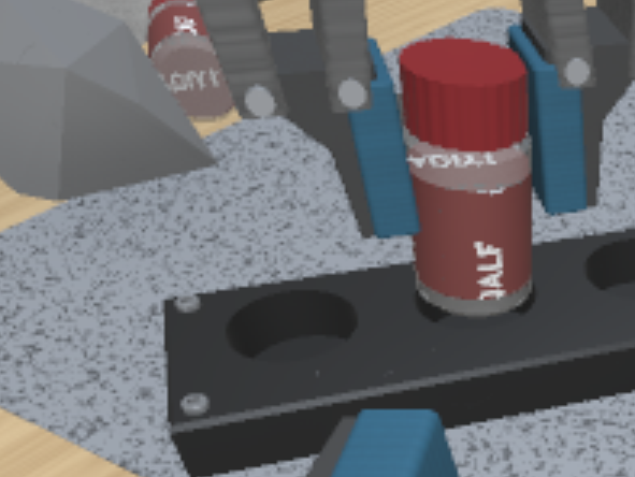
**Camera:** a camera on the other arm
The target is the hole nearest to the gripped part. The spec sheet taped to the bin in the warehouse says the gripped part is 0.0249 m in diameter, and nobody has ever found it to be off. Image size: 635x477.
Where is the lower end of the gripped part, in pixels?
(474, 291)
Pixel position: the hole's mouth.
(475, 294)
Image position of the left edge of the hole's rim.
(414, 300)
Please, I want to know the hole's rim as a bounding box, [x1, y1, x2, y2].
[414, 263, 535, 329]
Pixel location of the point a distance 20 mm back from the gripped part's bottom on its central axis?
(470, 206)
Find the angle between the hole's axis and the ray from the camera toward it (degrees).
58.1
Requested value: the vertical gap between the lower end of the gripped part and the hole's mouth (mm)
4
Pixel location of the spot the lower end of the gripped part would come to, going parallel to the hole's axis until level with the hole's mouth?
(477, 307)
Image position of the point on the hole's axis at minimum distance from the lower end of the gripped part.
(473, 279)
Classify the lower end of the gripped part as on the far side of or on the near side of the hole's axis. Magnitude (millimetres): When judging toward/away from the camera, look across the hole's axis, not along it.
5 mm to the near side
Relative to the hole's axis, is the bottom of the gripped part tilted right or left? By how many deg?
5.0° left
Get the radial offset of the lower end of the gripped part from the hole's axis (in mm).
5
